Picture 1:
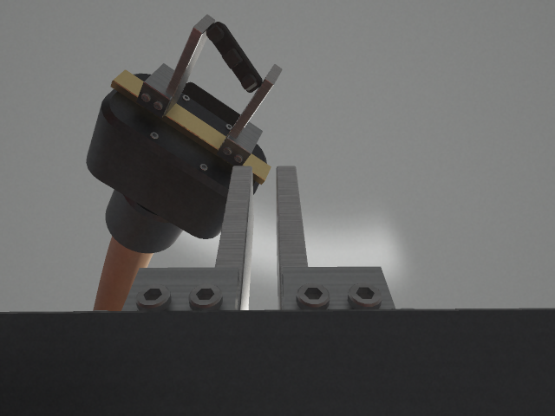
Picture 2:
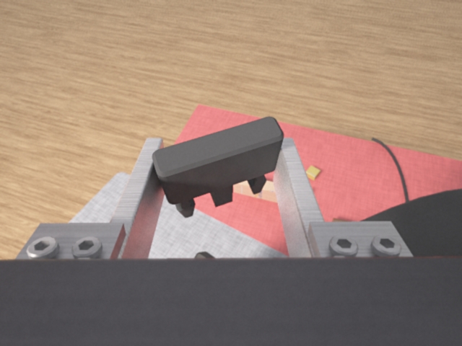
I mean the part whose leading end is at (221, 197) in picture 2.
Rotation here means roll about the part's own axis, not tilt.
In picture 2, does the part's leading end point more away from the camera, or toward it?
away
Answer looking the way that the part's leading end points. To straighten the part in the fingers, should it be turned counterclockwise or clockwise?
clockwise
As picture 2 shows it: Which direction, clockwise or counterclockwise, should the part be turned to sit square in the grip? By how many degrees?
clockwise, 20°
